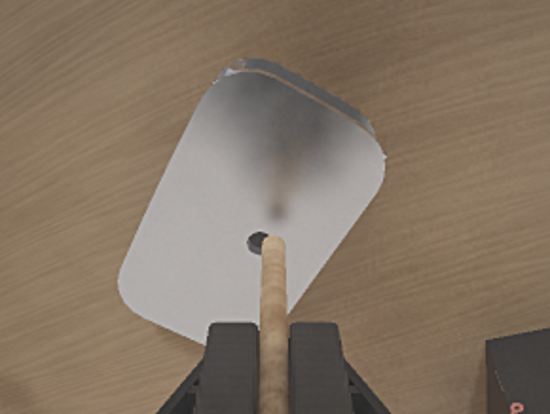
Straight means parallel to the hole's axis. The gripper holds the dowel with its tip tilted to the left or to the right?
The tip is tilted to the left.
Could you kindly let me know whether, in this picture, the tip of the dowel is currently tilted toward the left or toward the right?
The tip is tilted toward the left.
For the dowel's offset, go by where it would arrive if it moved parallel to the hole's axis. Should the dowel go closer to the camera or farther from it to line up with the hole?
Farther
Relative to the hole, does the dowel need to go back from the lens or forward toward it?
Back from the lens, 4.7 mm.
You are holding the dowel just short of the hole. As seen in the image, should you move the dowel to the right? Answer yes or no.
No
